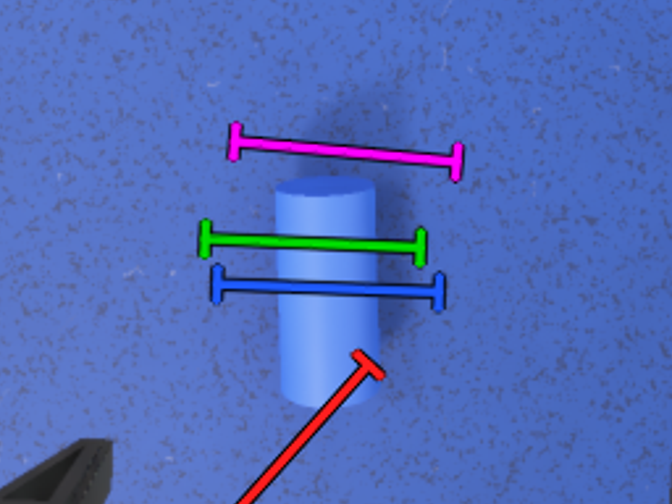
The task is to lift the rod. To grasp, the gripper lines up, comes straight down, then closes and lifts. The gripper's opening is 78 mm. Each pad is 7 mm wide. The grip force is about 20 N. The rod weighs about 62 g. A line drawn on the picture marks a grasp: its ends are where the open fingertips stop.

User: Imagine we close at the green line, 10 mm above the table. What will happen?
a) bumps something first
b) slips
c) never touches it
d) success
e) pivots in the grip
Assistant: d
